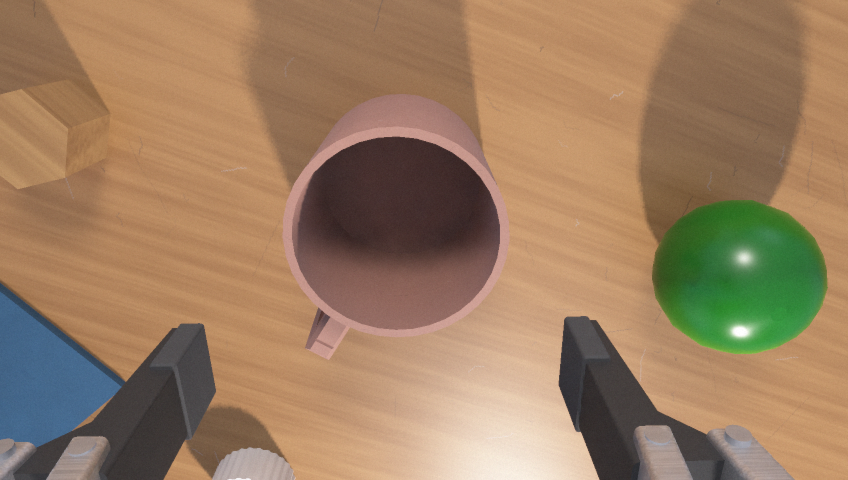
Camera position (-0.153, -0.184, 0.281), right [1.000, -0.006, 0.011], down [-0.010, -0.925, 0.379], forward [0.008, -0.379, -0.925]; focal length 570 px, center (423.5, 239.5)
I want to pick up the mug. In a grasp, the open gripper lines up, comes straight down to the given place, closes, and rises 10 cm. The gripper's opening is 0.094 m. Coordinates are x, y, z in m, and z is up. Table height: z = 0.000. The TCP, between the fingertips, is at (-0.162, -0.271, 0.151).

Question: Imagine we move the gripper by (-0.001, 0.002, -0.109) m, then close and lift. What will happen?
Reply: It's held firmly, and lifts cleanly.

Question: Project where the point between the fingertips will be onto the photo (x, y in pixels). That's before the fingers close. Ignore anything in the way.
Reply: (396, 212)

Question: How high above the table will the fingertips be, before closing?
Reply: 0.042 m
